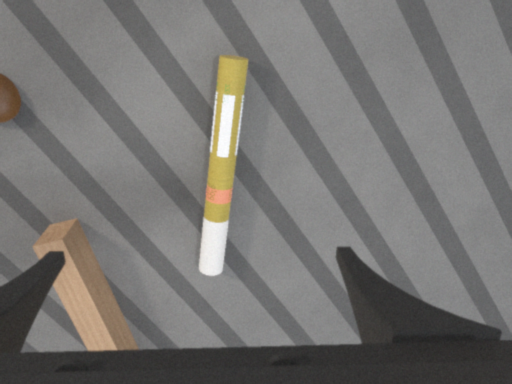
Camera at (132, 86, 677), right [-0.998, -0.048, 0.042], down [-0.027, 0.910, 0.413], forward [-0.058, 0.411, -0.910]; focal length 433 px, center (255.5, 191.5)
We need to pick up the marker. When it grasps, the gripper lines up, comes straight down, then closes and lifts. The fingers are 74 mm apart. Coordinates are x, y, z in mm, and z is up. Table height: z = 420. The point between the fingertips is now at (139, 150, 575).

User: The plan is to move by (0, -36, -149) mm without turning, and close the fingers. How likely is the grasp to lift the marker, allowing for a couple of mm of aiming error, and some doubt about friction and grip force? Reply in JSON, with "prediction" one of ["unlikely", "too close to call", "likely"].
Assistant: {"prediction": "too close to call"}
